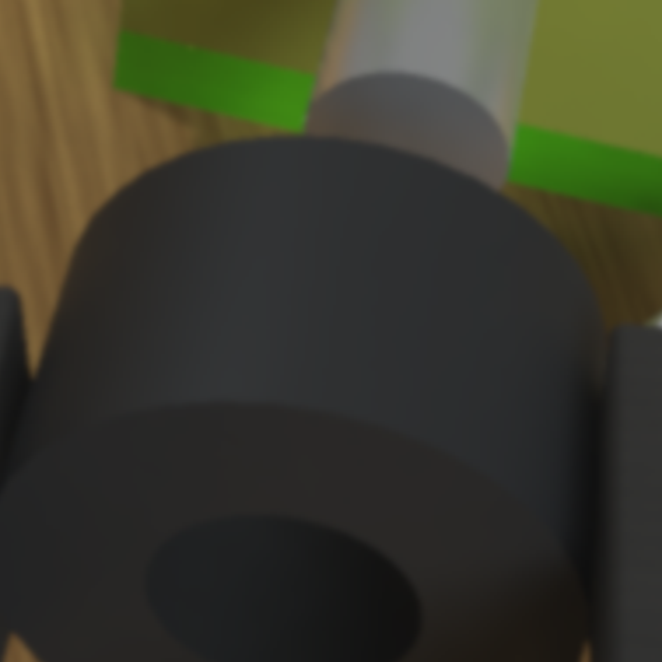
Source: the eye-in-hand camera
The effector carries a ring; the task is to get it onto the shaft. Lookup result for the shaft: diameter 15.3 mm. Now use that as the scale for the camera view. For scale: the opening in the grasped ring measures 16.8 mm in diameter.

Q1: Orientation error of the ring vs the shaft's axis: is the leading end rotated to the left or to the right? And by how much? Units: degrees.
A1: 2° left
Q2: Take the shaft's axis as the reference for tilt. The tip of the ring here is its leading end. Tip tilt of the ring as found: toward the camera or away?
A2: As found, the tip is tilted 2° away from the camera.
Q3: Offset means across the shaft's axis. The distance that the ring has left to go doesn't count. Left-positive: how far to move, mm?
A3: -2 mm
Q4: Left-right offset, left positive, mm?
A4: 2 mm
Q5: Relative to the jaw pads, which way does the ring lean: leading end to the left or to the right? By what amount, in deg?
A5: 3° right
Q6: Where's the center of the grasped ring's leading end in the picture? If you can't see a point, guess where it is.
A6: [333, 332]
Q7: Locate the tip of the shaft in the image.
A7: [405, 149]
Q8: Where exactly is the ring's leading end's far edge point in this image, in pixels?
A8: [297, 496]
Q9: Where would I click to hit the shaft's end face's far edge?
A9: [388, 219]
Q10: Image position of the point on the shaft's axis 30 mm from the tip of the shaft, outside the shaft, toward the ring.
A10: [331, 482]
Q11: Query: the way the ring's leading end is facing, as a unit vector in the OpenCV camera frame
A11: [0.13, -0.65, 0.75]
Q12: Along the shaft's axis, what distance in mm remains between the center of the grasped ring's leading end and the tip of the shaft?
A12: 18 mm
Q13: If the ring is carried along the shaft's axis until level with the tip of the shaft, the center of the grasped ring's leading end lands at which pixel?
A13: [377, 144]
